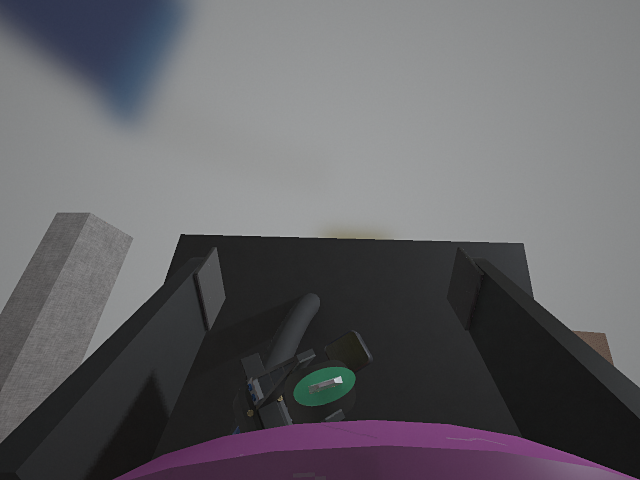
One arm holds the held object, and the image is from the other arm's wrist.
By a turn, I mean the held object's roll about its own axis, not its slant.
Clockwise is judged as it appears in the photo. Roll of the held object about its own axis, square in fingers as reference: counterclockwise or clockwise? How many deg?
clockwise, 11 degrees
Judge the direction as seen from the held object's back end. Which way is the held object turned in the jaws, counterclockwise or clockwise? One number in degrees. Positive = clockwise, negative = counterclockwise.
-11
